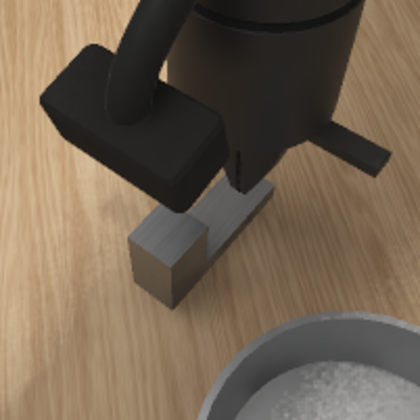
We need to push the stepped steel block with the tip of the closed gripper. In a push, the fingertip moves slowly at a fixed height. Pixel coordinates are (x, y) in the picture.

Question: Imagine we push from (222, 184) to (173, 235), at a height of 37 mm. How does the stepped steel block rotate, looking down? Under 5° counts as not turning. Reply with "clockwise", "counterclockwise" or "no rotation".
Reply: no rotation
